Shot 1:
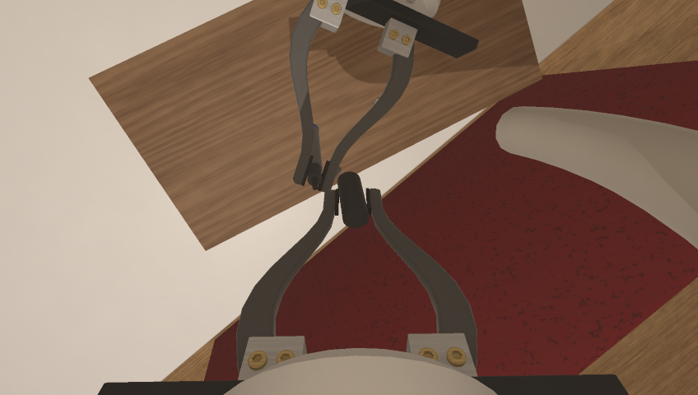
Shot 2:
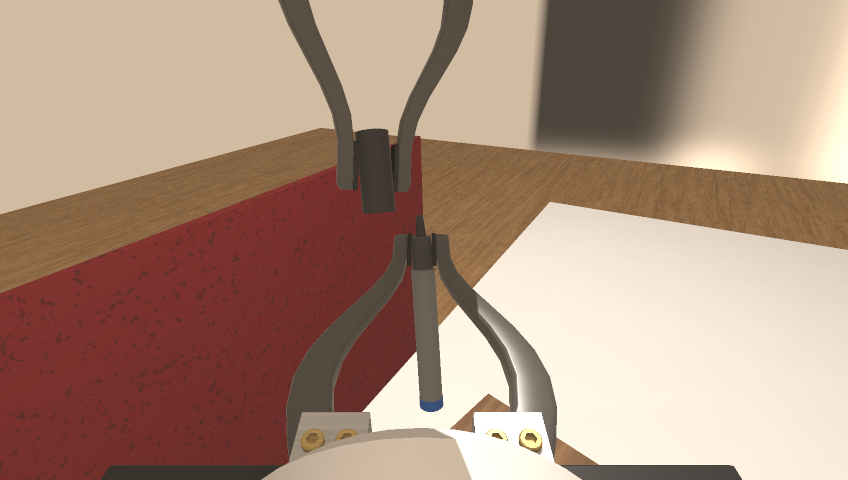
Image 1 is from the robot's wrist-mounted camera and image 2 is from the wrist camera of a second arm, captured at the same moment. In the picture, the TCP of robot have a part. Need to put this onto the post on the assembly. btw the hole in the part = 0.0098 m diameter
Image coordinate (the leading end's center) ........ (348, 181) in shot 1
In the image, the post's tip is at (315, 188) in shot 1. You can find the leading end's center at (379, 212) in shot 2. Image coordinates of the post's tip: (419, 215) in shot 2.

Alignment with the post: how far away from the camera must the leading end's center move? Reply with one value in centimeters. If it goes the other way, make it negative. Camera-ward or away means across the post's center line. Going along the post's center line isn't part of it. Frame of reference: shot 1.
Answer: 0.33
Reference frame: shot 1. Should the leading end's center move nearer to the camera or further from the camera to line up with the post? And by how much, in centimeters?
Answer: 0.33 cm further
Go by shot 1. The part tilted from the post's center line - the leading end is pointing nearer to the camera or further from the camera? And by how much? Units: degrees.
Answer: 4.3 degrees nearer
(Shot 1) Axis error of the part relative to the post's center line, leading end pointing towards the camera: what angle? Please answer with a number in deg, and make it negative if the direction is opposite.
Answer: 4.3
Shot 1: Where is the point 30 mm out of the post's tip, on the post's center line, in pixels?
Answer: (316, 220)
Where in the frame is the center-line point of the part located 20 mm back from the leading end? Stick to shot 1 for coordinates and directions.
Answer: (353, 203)
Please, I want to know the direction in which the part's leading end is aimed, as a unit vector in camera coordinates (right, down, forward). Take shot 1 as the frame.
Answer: [-0.11, -0.60, 0.80]
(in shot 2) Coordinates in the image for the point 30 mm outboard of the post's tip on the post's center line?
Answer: (414, 141)
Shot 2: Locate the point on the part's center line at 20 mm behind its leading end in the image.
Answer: (374, 161)
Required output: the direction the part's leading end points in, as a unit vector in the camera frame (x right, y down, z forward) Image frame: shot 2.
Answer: [0.09, 0.99, 0.06]
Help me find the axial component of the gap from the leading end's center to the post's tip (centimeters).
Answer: 0.28
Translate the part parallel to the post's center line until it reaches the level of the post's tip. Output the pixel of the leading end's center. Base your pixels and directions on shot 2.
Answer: (380, 219)
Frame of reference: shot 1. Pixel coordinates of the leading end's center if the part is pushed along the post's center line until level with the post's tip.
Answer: (348, 178)
